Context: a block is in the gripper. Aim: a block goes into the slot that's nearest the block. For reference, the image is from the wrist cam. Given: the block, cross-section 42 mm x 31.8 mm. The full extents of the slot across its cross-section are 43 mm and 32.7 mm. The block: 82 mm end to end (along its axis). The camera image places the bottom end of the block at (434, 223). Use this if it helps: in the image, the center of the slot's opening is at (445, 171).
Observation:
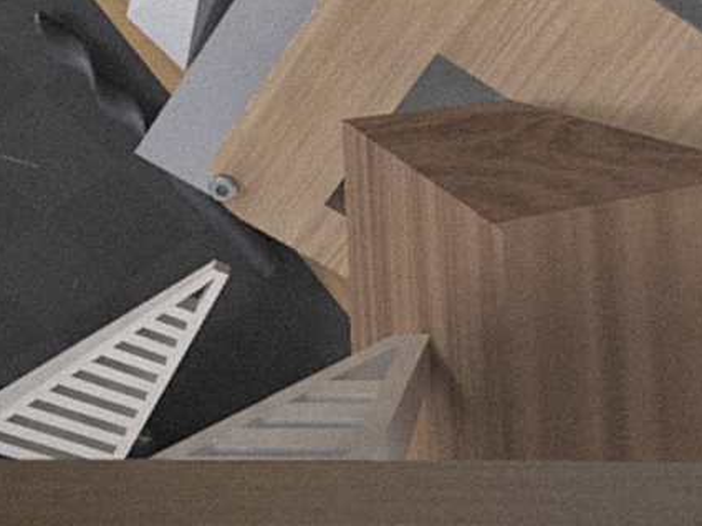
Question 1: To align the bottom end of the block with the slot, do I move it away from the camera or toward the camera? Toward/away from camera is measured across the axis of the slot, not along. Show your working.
Tip at (434, 223), slot at (445, 171)
Gap along the axis ≈ 19.6 mm
Pushed straight in, it lands at (448, 163)
Its miss has a component of 7.9 px toward the camera
Scale that way ≈ 4.21 px/mm
Offset = 7.9 / 4.21 = 1.9 mm
So: away

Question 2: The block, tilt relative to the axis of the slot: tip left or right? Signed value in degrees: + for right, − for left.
-18

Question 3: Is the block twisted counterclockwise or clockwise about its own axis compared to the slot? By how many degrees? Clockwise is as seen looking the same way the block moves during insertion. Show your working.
Across its tip, its midline runs from (350, 238) to (512, 209)
Matched to the slot, that would run from (363, 186) to (501, 258)
So it's rolled about 35° counterclockwise
So: counterclockwise, 35°

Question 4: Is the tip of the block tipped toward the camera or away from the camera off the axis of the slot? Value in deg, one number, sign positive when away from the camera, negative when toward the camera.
+28
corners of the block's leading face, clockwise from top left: (345, 122), (506, 102), (518, 318), (355, 357)
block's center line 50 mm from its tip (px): (537, 311)
